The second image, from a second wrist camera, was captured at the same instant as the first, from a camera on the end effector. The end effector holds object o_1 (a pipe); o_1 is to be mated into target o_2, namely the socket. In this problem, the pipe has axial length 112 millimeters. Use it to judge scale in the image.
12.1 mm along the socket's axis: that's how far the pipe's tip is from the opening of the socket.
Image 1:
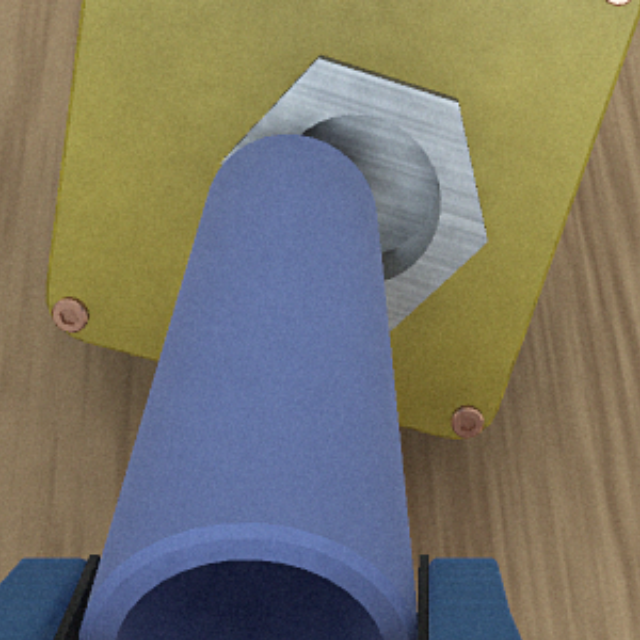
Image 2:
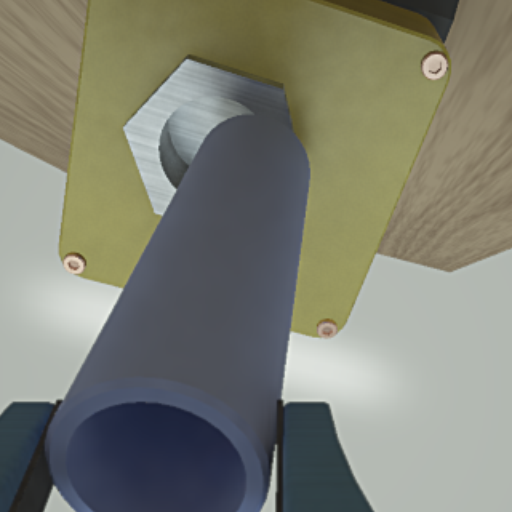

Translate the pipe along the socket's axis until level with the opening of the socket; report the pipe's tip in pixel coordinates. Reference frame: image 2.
[255, 154]
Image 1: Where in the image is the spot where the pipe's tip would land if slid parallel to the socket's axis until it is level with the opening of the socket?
[298, 203]
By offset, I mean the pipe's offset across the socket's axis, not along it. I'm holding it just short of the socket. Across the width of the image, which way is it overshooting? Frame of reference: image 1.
To the left.
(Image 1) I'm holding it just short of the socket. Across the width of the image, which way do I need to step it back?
To the right.
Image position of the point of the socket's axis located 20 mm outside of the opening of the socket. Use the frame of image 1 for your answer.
[351, 234]
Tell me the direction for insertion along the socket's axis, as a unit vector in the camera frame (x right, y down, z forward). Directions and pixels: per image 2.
[0.01, -0.63, 0.78]
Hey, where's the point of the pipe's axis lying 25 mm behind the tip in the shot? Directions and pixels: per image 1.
[287, 278]
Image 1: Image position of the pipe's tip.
[292, 222]
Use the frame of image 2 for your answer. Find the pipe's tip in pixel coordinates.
[252, 173]
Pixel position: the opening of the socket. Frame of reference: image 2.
[215, 154]
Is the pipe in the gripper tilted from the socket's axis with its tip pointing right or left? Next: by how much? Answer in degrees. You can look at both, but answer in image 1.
3.3° left
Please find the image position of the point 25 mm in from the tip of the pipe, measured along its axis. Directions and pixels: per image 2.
[240, 211]
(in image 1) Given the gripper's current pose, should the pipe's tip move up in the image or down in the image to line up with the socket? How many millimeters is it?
0.1 mm up
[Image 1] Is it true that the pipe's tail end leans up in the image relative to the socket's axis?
No
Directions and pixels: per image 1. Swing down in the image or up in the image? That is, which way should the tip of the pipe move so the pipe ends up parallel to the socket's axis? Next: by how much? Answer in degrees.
3.9° down
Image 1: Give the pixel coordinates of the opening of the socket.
[357, 203]
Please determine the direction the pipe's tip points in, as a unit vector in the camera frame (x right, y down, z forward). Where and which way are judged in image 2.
[0.07, -0.57, 0.82]
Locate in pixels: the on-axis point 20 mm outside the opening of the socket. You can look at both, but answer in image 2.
[208, 186]
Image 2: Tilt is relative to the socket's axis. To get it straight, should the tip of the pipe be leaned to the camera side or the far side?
Lean it 3.1° to the camera side.
